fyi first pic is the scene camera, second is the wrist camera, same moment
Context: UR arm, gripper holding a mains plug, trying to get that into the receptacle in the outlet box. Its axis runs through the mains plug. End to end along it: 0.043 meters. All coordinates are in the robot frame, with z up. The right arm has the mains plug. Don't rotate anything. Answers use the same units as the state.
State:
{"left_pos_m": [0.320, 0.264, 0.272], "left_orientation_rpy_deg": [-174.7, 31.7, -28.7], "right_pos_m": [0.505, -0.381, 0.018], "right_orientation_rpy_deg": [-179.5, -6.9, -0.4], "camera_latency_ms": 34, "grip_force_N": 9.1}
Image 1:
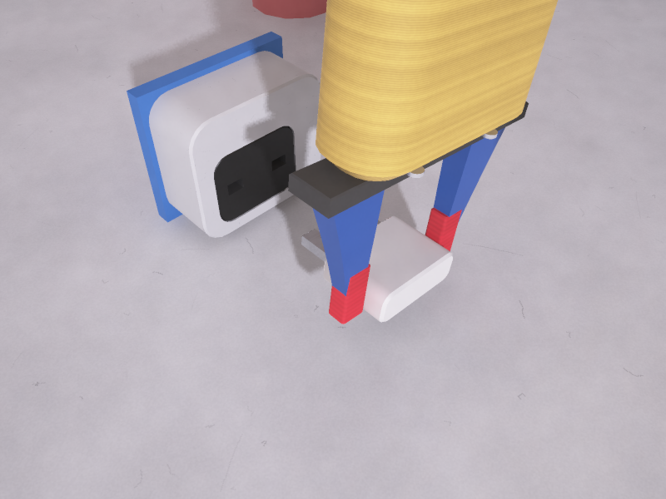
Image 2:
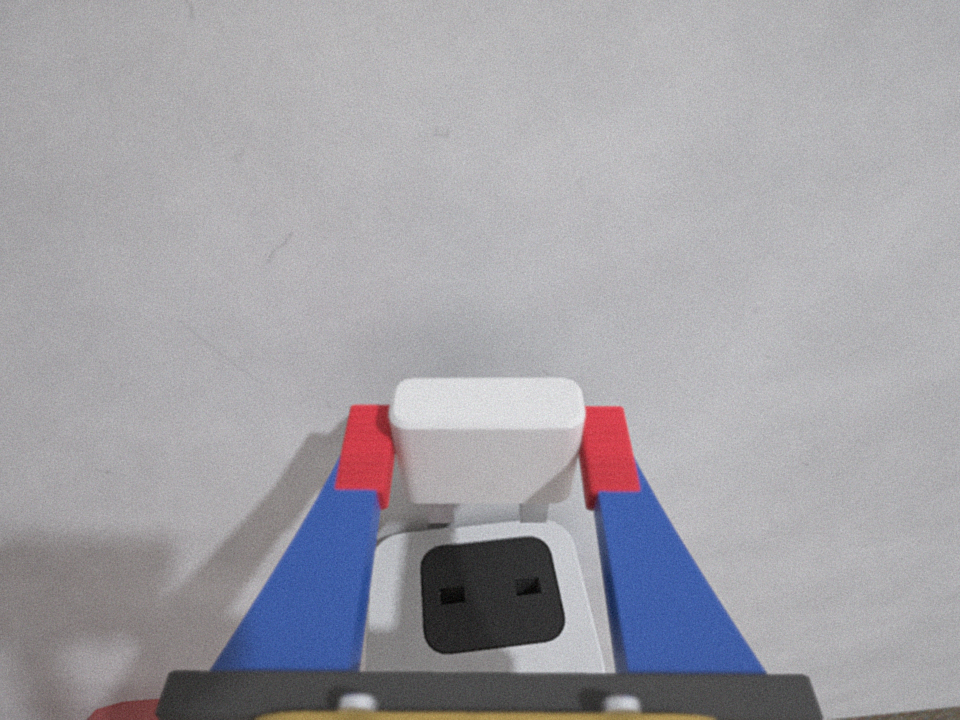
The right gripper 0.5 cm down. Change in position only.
[0.000, 0.000, -0.005]
